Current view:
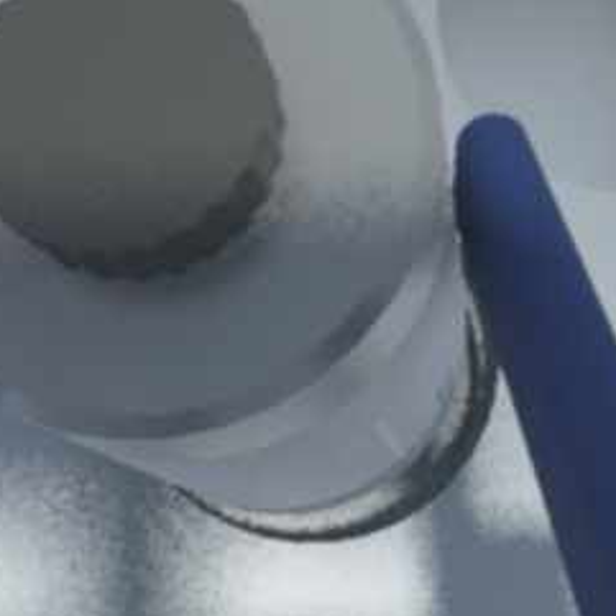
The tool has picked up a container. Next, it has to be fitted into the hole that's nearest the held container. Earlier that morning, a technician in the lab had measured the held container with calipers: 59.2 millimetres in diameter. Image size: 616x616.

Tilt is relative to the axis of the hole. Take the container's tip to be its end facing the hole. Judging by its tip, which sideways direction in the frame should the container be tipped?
Left

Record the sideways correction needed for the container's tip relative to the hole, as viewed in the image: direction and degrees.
Left, 10°

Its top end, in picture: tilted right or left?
left

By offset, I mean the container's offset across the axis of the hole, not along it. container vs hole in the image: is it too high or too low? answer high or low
high

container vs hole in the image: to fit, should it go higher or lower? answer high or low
low

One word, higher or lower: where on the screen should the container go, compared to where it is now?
lower

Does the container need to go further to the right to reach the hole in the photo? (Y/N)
Y
